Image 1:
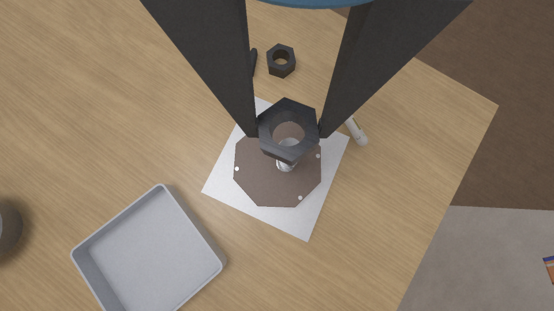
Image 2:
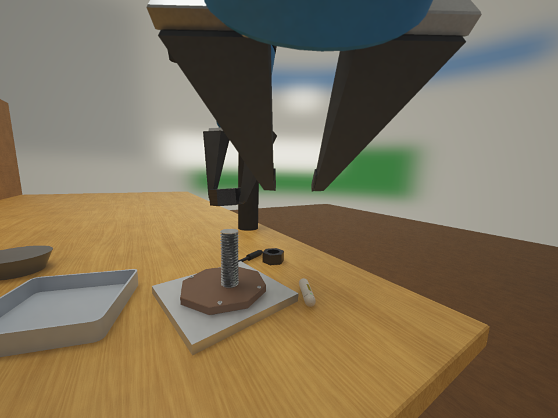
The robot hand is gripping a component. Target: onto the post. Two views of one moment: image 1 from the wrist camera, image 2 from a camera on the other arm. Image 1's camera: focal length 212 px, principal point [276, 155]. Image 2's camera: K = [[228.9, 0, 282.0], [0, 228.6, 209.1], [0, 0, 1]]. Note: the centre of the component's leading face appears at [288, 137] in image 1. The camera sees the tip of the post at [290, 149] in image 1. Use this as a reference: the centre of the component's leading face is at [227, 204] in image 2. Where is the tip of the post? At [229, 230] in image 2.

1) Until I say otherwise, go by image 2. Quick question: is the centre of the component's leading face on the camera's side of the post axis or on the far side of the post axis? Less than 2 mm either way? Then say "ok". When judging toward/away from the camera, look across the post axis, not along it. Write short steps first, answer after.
Image 2: leading end at [227, 204], post at [229, 230]
Image 1: leading end at [288, 137], post at [290, 149]
Let g be the gap along the axis, d the offset away from image 2's camera, and s the offset to the right in image 2
s ≈ -2.0 mm
In image 2 it looks 34.3 mm out along the axis: 0.97 g + 0.25 d = 34.3
In image 1 it looks -4.2 mm across the axis (right is positive): -0.82 d + 0.57 s = -4.2
Solving: g = 34.4 mm, d = 3.7 mm
So: Far side
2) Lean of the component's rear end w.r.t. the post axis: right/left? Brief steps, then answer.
Leading end at [227, 204]
20 mm back along its center line: [226, 189]
If it were straight, that would be at [227, 189]
The difference has a component of 1.2 px left
At about 0.8 px/mm, that's 1.2 / 0.8 = 1.5 mm
Its rear end leans asin(1.5 / 20) = 4° that way, so its leading end points right
So: Left
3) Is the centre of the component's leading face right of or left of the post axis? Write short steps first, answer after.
Leading end at [227, 204], post at [229, 230]
Gap along the axis ≈ 34.5 mm
Pushed straight on, it lands at [227, 230]
Its miss has a component of 1.6 px left
Scale that way ≈ 0.78 px/mm
Offset = 1.6 / 0.78 = 2.1 mm
So: Left
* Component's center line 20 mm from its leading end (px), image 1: [287, 128]
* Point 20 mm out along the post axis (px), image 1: [292, 144]
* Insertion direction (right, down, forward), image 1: [-0.01, 0.19, 0.98]
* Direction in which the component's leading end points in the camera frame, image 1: [0.08, 0.19, 0.98]
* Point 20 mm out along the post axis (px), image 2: [229, 215]
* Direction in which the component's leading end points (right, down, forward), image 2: [0.06, 0.99, 0.12]
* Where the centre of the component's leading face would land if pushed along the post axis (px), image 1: [286, 147]
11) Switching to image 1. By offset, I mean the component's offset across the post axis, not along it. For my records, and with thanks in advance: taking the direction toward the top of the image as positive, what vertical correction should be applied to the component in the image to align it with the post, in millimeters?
-1.8 mm
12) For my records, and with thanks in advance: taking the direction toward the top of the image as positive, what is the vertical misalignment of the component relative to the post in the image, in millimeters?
+1.8 mm
